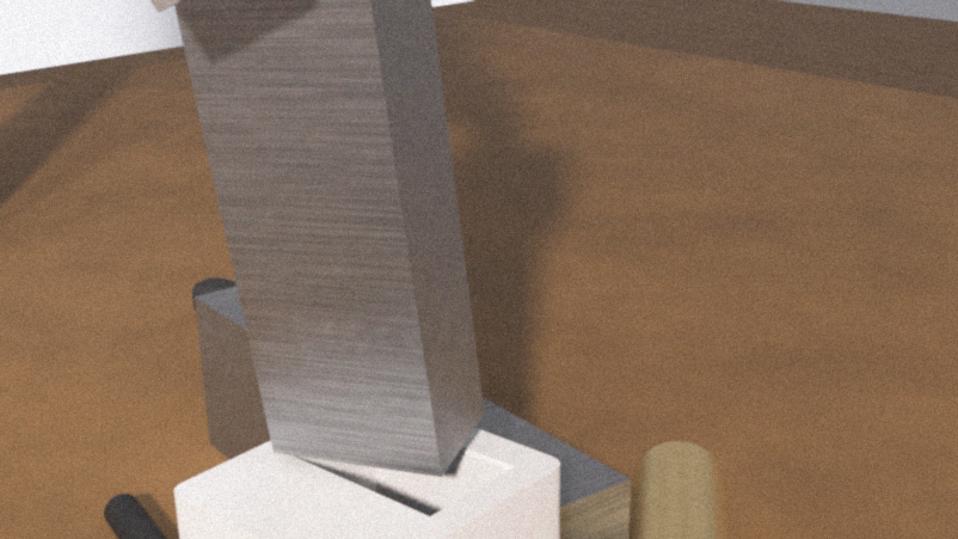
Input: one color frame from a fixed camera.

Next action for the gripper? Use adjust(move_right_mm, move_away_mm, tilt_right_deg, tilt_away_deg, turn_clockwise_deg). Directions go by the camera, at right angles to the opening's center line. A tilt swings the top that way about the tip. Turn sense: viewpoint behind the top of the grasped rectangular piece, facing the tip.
adjust(3.4, -3.5, 6, 6, 19)
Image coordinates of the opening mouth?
[399, 460]
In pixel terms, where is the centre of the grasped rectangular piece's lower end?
[379, 432]
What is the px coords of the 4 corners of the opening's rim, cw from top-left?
[292, 453], [372, 413], [509, 467], [429, 514]
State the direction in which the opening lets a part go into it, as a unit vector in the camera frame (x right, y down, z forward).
[0.04, 0.93, 0.38]
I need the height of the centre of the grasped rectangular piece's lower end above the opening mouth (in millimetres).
4
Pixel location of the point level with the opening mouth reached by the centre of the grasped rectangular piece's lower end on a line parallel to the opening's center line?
[380, 452]
